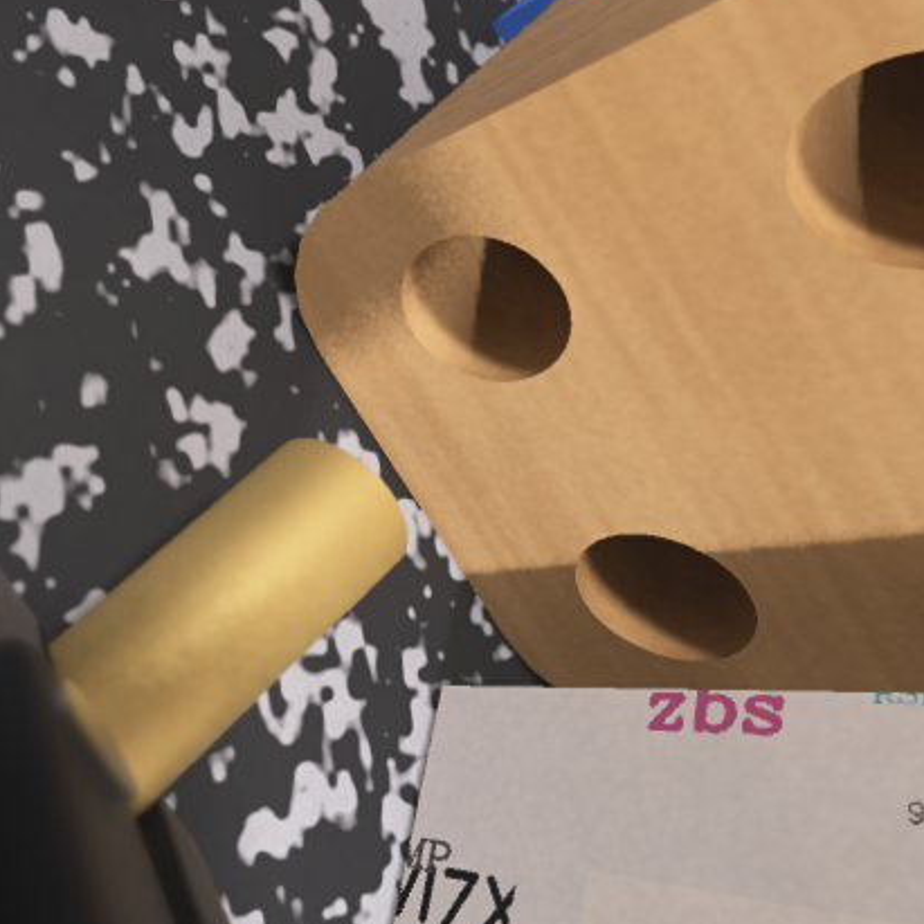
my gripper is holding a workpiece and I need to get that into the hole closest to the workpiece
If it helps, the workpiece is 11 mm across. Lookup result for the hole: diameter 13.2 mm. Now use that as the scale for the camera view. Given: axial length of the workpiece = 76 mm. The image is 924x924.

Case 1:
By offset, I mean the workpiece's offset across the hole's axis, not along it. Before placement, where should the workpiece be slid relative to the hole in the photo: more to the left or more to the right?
It should be slid more to the left.

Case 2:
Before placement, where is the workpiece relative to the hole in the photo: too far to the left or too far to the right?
It's too far to the right.

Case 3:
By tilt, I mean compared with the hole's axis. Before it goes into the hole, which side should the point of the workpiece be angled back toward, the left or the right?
It should be angled back toward the left.

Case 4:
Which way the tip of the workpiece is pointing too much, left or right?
It points too much to the right.

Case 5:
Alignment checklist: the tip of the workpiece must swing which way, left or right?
left

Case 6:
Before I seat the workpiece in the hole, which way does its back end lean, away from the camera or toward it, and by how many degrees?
Away from the camera, by 5.0 degrees.

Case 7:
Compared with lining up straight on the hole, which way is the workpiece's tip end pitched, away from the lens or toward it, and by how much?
Toward the lens, 5.0°

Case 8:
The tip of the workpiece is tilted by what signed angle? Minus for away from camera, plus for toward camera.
+5.0°

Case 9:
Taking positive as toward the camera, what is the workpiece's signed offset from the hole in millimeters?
-2.0 mm

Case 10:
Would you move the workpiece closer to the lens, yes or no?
Yes

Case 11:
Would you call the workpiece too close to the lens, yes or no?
No
